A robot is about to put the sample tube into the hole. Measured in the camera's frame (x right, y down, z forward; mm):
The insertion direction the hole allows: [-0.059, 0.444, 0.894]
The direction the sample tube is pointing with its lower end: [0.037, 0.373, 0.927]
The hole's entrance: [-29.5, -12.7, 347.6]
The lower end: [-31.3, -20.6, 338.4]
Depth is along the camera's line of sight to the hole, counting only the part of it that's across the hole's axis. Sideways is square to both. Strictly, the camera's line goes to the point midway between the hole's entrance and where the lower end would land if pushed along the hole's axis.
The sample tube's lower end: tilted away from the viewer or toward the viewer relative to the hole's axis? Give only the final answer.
Away

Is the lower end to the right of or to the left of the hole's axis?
Left

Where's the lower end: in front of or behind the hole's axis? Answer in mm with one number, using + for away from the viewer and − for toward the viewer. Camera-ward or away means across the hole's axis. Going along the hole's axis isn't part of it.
3.2

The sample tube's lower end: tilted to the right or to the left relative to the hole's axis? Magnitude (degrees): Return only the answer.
Right, 6°
